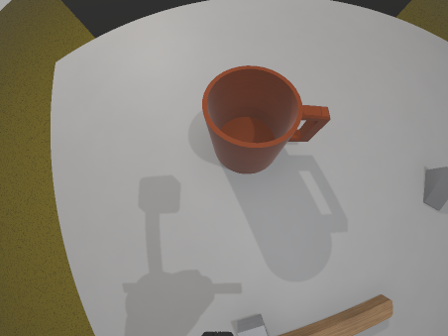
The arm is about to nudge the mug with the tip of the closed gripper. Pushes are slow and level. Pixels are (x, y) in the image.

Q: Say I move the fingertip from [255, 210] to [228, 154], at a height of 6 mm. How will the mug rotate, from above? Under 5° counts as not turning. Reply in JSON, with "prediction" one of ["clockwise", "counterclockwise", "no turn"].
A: {"prediction": "clockwise"}
